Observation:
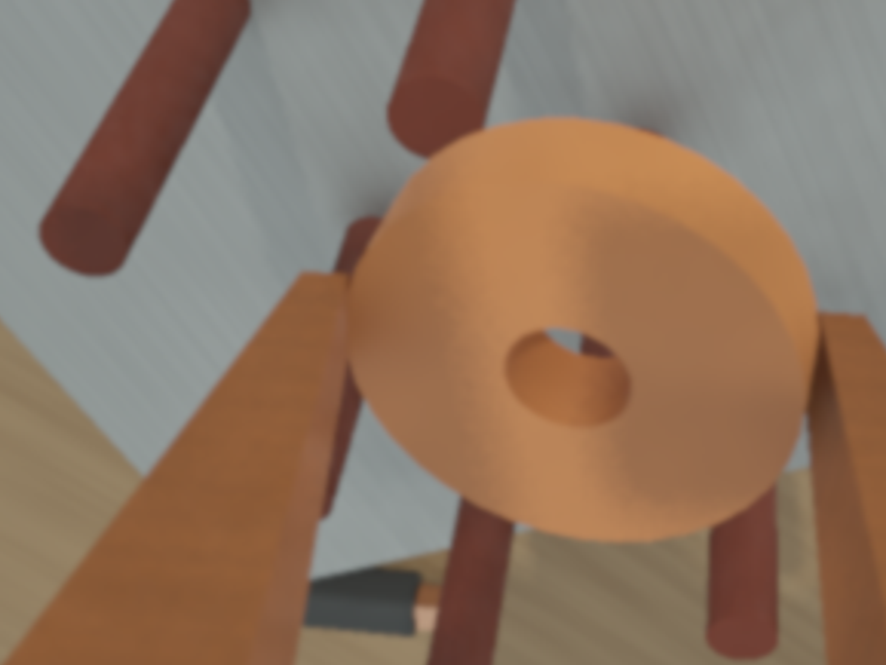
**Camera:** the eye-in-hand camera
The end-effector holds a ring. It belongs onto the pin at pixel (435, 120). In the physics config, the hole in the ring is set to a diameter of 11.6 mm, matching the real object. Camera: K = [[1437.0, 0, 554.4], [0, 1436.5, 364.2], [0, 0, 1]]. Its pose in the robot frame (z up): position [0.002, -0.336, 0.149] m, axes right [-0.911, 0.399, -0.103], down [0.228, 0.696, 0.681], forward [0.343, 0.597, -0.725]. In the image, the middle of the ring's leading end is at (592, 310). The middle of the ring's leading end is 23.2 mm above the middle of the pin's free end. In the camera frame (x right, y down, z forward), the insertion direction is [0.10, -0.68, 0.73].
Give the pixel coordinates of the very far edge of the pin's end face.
(429, 160)

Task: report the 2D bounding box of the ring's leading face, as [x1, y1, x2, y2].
[382, 117, 817, 470]

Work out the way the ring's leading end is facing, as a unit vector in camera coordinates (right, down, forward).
[0.25, -0.65, 0.72]

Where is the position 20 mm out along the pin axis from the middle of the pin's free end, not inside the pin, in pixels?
(400, 239)

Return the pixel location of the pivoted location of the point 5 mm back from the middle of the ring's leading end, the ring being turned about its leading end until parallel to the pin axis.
(588, 346)

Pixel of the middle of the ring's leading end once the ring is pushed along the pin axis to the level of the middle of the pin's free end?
(611, 165)

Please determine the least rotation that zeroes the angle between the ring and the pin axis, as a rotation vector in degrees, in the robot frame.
[-4, -7, 0]

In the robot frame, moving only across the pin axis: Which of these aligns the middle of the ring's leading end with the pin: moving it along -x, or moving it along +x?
+x

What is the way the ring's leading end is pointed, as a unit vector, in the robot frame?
[-0.13, 0.08, -0.99]

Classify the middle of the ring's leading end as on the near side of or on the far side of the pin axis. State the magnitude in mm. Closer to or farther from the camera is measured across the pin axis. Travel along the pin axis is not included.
0.9 mm to the far side

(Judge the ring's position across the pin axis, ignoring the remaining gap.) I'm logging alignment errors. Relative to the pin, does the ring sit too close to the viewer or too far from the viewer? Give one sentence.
It sits too far from the viewer.

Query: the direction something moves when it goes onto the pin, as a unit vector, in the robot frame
[0.00, 0.00, -1.00]

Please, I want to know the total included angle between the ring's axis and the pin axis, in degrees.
9
